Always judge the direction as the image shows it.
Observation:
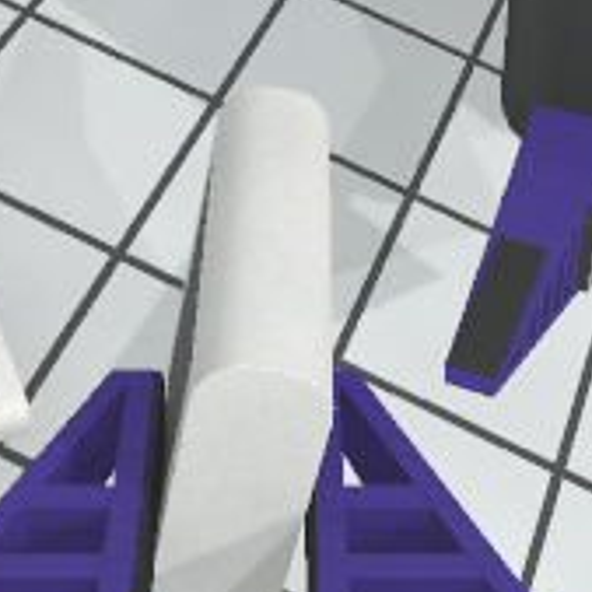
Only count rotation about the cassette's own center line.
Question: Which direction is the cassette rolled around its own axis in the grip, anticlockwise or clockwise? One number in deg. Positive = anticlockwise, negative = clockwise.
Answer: -11
